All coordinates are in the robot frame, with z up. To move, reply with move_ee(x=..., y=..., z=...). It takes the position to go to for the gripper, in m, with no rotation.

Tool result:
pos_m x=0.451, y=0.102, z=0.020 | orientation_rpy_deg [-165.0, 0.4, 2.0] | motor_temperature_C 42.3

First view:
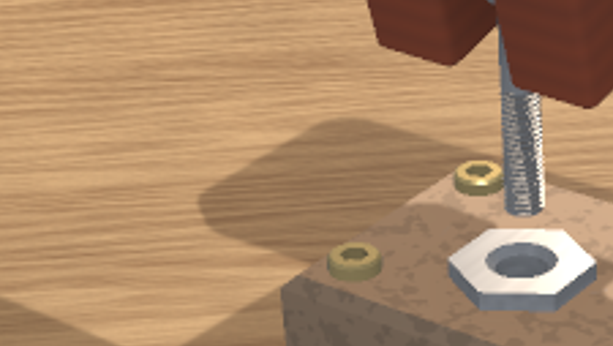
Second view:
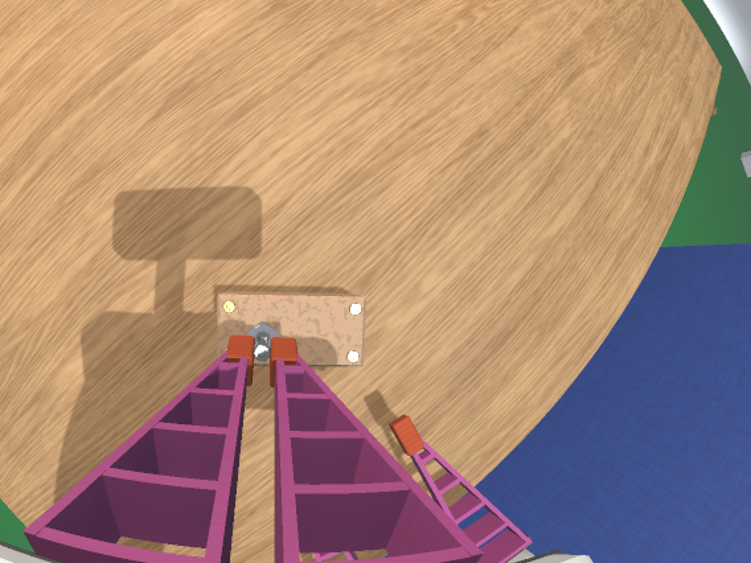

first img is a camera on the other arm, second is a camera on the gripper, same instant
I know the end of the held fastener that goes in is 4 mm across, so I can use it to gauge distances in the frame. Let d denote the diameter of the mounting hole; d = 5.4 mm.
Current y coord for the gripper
0.102 m
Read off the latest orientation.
[-165.0, 0.4, 2.0]
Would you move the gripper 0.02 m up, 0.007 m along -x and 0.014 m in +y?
move_ee(x=0.444, y=0.116, z=0.040)
